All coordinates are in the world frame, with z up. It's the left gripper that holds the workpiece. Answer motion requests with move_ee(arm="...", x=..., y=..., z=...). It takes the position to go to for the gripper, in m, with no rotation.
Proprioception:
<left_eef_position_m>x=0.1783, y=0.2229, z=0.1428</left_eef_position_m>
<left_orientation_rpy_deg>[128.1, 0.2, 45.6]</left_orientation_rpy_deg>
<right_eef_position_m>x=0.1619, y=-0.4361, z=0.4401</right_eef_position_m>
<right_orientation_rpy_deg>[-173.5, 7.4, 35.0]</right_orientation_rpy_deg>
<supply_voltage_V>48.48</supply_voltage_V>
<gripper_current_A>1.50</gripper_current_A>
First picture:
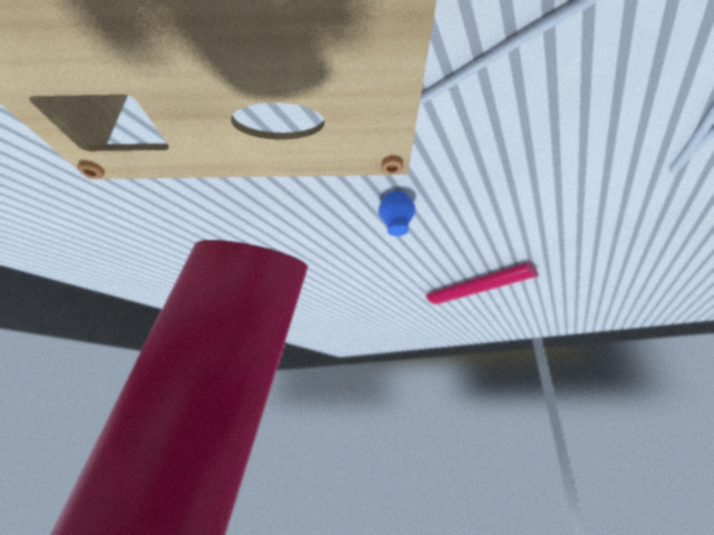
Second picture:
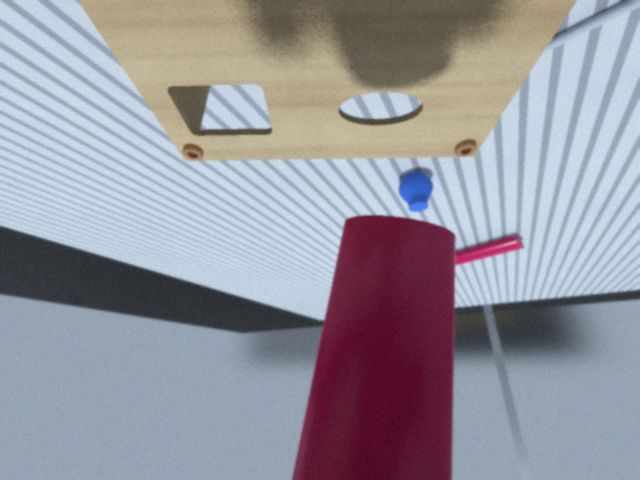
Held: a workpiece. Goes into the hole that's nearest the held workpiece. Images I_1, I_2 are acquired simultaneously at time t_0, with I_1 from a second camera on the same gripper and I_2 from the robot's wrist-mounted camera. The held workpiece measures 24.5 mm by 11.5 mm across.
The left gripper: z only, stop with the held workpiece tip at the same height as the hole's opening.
move_ee(arm="left", x=0.1783, y=0.2229, z=0.1008)

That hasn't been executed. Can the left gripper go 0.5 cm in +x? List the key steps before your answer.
Now at x=0.1783, y=0.2229, z=0.1428
Move by x=0.0050, y=0.0000, z=0.0000
x: 0.1783 + 0.0050 = 0.1833
y: 0.2229 + 0.0000 = 0.2229
z: 0.1428 + 0.0000 = 0.1428
Final answer: move_ee(arm="left", x=0.1833, y=0.2229, z=0.1428)
